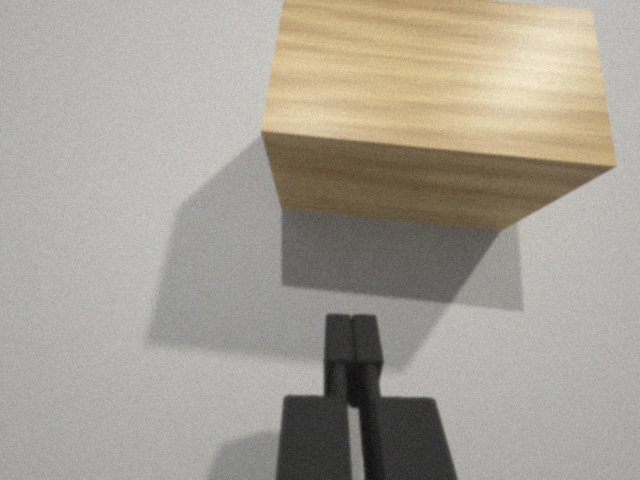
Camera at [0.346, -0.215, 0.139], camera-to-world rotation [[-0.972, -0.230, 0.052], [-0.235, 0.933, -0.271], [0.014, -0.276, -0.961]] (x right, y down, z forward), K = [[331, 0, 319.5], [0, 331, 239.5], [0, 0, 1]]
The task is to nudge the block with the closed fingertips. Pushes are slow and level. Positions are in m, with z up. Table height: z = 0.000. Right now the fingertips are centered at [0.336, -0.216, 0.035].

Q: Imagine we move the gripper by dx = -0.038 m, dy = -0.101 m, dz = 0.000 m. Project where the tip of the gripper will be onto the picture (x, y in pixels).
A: [502, 93]

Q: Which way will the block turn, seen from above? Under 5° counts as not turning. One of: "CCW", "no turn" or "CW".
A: CCW

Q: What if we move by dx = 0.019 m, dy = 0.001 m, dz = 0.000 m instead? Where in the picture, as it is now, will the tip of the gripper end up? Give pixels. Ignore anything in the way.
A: [287, 327]

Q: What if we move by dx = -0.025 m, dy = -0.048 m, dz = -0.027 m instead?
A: [425, 234]

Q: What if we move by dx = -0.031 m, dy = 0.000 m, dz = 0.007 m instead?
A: [459, 366]
